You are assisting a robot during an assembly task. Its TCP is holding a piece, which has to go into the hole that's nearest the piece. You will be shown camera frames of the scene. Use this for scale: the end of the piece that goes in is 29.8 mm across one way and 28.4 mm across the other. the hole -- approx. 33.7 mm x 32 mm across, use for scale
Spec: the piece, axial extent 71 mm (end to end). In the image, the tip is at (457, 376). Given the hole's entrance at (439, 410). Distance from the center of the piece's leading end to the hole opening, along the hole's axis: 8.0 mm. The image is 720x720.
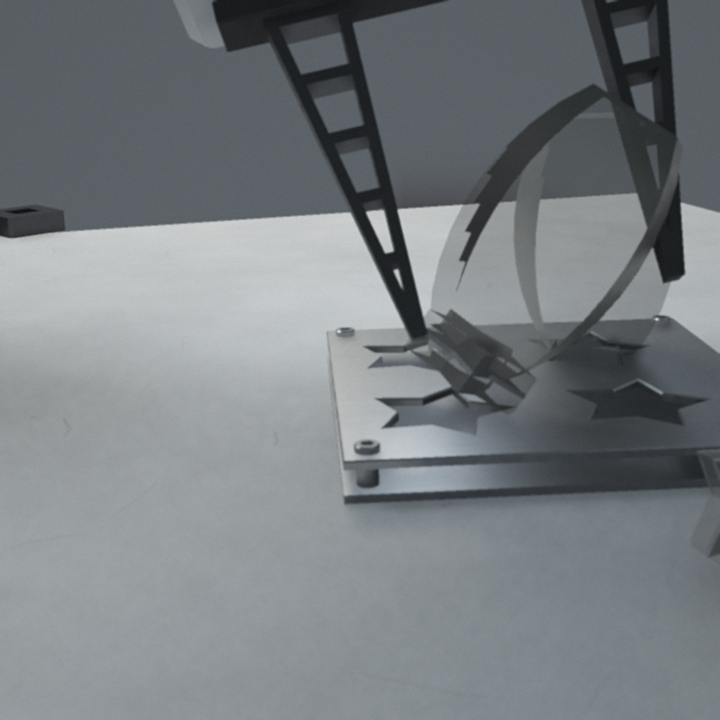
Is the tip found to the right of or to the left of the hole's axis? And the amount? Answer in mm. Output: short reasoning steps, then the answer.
Tip at (457, 376), hole at (439, 410)
Gap along the axis ≈ 8.0 mm
Pushed straight in, it lands at (457, 408)
Its miss has a component of 17.5 px right
Scale that way ≈ 4.22 px/mm
Offset = 17.5 / 4.22 = 4.1 mm
Final answer: Right, 4.1 mm
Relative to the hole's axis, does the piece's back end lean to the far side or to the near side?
Far side
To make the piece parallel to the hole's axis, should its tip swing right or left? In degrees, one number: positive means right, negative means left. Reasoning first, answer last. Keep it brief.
Tip at (457, 376)
50 mm back along its center line: (581, 198)
If it were straight, that would be at (458, 163)
The difference has a component of 125.0 px right
At about 4.51 px/mm, that's 125.0 / 4.51 = 27.7 mm
Its back end leans asin(27.7 / 50) = 34° that way, so its tip points left
Final answer: 34
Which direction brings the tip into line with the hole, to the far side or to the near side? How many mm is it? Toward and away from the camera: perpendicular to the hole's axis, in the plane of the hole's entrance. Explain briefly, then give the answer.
Tip at (457, 376), hole at (439, 410)
Gap along the axis ≈ 8.0 mm
Pushed straight in, it lands at (457, 408)
Its miss has a component of 1.6 px to the far side
Scale that way ≈ 1.42 px/mm
Offset = 1.6 / 1.42 = 1.1 mm
Final answer: Near side, 1.1 mm
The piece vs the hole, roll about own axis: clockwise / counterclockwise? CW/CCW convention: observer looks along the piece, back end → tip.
Clockwise
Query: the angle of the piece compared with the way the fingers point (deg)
52 degrees
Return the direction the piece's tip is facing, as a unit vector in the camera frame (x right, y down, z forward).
[-0.54, 0.81, 0.24]
